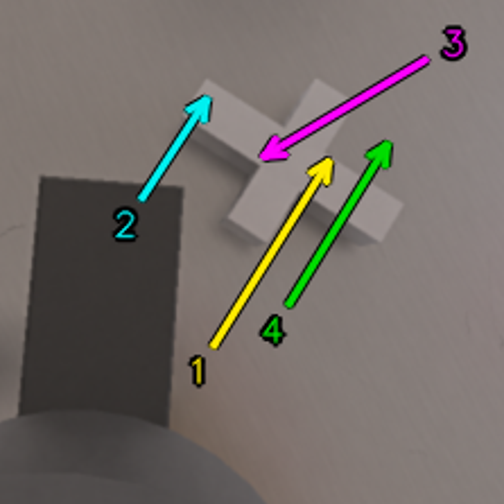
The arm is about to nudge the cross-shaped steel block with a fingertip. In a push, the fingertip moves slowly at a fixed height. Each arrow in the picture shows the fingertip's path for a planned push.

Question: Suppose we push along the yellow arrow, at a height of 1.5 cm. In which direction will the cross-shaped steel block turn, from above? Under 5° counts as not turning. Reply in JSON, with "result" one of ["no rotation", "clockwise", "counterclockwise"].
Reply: {"result": "counterclockwise"}
